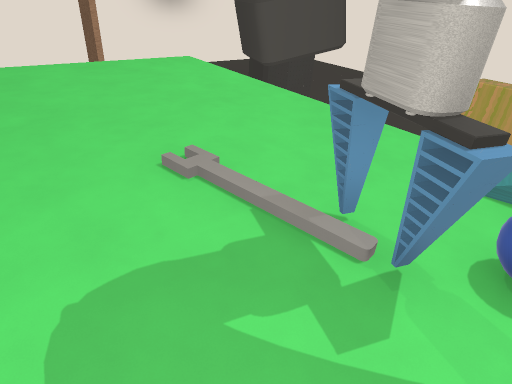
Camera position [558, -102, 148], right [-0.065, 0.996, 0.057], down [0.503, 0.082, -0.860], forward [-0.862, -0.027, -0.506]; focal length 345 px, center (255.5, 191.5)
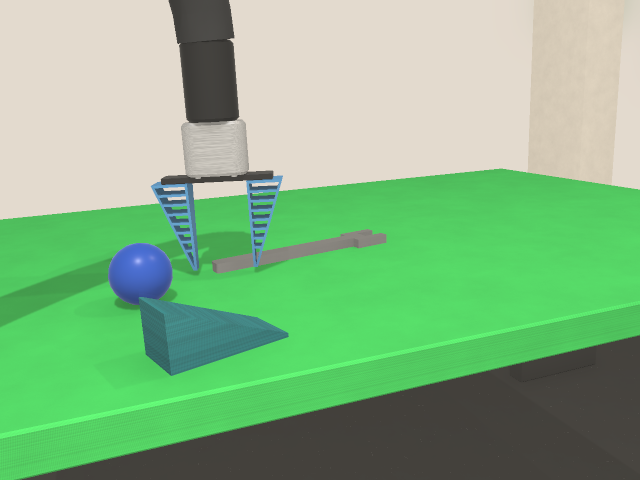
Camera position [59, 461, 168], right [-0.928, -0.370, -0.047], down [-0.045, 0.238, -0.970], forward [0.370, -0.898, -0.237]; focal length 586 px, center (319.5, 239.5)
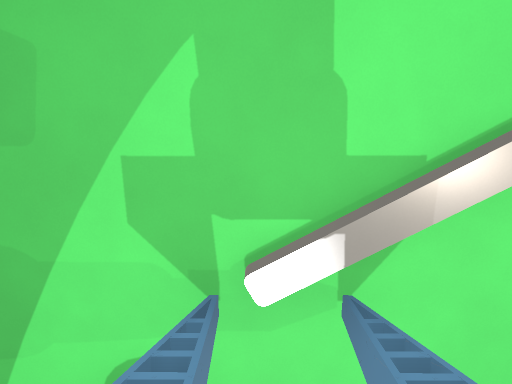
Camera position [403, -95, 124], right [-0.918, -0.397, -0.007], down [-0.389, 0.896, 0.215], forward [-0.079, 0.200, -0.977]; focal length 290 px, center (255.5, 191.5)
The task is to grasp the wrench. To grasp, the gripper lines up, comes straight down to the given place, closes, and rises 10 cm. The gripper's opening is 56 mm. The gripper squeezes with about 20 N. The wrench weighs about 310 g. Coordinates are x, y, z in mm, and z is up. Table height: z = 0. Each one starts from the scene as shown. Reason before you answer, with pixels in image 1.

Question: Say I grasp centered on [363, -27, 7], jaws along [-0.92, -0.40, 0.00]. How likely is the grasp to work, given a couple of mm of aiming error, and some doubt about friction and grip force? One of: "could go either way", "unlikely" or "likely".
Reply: Open fingertips: [348, 213] and [397, 261]
Their height above the table: 7 mm
Way in: clear.
The fingers overlap it by 3 mm from their tips.
They meet a corner or a slope.
That's too steep for friction to hold.
Answer: unlikely

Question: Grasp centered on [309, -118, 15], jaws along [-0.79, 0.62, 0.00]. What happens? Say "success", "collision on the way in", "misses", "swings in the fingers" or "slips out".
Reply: Open fingertips: [222, 189] and [269, 167]
Their height above the table: 15 mm
Way in: clear.
Between the pads: nothing. They close 5 mm short of it.
Answer: misses

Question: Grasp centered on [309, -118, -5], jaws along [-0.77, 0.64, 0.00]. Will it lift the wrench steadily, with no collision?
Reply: Open fingertips: [220, 210] and [267, 187]
Their height above the table: -5 mm
Way in: a finger hits the table at [266, 179].
Answer: No.
